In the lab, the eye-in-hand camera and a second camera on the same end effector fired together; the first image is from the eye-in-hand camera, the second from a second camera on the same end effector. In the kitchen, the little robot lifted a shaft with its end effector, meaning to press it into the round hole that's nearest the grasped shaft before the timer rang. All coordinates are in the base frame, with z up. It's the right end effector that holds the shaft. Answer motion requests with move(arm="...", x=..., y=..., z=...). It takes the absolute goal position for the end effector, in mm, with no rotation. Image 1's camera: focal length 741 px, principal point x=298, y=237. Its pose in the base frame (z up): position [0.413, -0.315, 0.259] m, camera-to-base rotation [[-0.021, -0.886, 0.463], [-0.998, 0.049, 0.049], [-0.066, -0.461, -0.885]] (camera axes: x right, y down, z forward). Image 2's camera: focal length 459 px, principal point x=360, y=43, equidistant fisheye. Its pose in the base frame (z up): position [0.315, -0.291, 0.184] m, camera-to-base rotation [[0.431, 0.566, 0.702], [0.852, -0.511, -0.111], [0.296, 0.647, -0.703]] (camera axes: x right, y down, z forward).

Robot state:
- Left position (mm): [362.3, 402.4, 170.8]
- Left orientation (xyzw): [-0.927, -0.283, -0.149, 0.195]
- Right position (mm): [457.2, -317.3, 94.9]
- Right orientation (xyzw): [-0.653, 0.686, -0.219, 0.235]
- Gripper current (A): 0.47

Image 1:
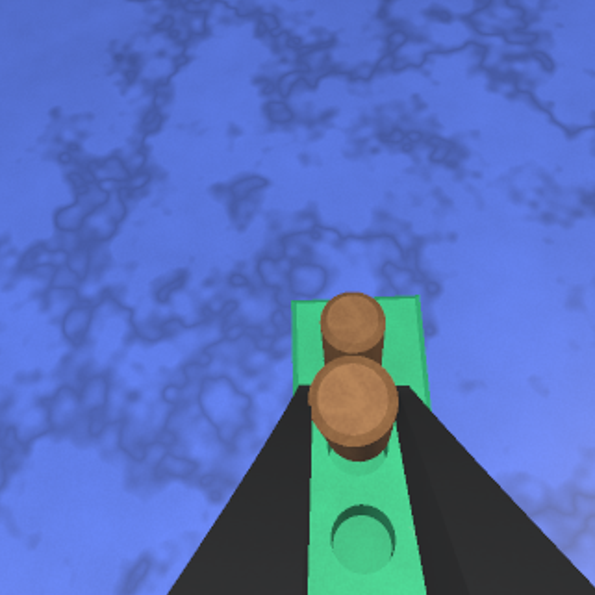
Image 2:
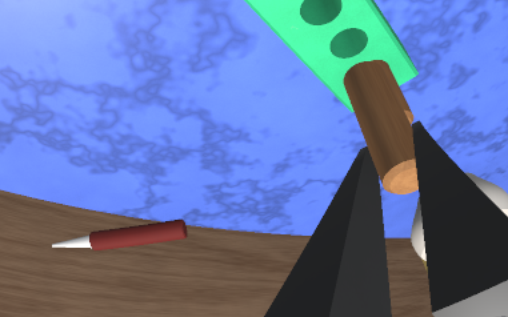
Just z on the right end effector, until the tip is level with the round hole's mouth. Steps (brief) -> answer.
Now at [457.2, -317.3, 94.9]
Move by [0.0, 0.0, -21.0]
x: 457.2 + 0.0 = 457.2
y: -317.3 + 0.0 = -317.3
z: 94.9 - 21.0 = 73.9
So: move(arm="right", x=457.2, y=-317.3, z=73.9)
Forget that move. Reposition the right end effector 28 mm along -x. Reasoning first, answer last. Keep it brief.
Now at [457.2, -317.3, 94.9]
Move by [-28.0, 0.0, 0.0]
x: 457.2 - 28.0 = 429.2
y: -317.3 + 0.0 = -317.3
z: 94.9 + 0.0 = 94.9
So: move(arm="right", x=429.2, y=-317.3, z=94.9)
